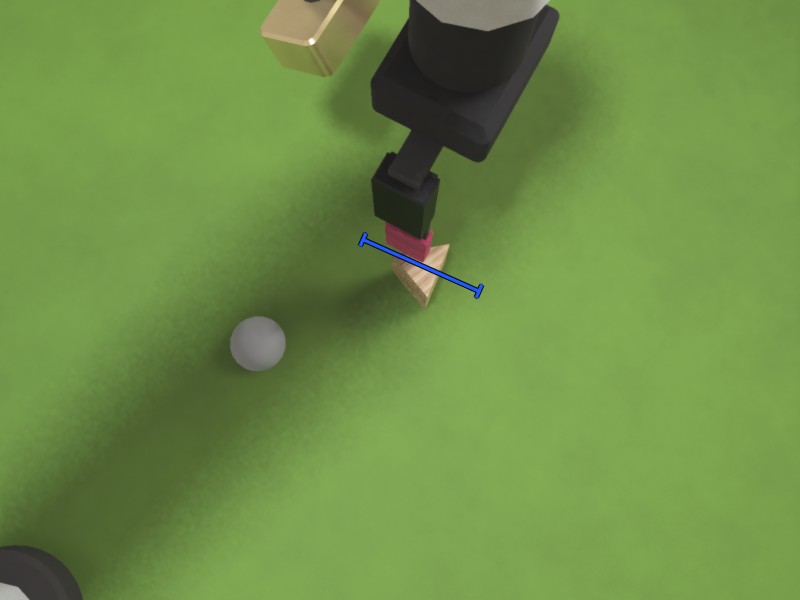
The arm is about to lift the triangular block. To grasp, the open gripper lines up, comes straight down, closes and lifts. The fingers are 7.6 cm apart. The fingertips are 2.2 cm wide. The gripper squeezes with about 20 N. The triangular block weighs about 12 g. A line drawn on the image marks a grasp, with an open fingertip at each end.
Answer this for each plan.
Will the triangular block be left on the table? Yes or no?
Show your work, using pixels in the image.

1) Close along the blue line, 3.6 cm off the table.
Open fingertips: (363, 239) and (478, 291)
Way in: clear.
The fingers overlap it by 0.4 cm from their tips.
Width at the pads: 2.9 cm
Once gripped, the pads press on it head-on.
Weight: about 12 g
Center of mass: (421, 273), 0.2 cm horizontally from the middle of where it's gripped
The pads can hold that.
Answer: No
